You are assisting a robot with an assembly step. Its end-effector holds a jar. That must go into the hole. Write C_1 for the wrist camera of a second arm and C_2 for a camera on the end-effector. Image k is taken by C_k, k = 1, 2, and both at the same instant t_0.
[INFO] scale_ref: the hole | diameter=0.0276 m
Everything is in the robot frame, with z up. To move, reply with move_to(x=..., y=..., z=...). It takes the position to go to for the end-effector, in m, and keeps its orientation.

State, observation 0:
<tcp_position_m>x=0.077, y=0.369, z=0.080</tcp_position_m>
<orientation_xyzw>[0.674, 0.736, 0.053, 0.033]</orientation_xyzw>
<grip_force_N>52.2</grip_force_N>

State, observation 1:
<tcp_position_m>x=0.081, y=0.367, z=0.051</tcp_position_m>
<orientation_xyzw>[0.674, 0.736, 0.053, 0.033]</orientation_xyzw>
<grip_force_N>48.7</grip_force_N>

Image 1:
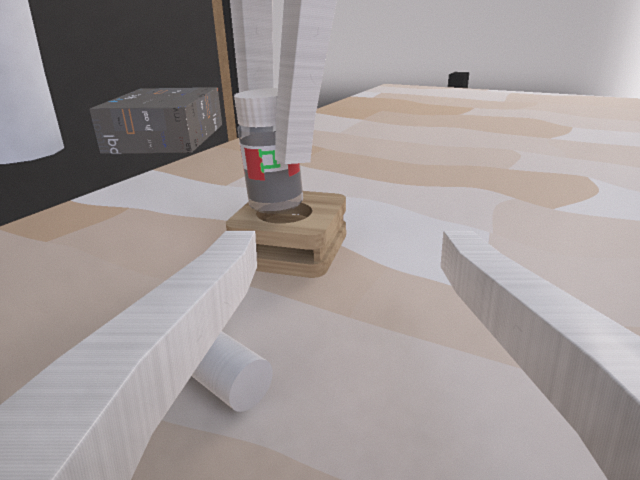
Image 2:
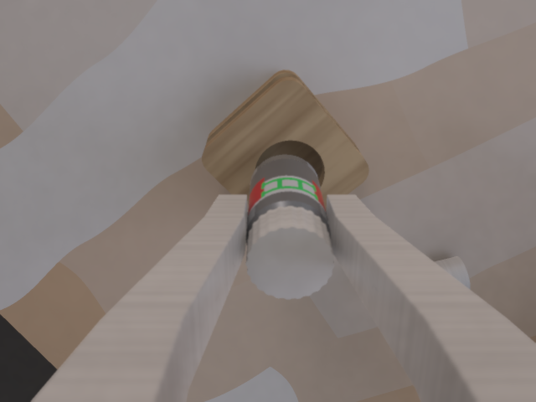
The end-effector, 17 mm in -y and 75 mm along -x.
move_to(x=0.006, y=0.350, z=0.051)

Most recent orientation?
[0.674, 0.736, 0.053, 0.033]

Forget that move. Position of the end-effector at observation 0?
x=0.077, y=0.369, z=0.080
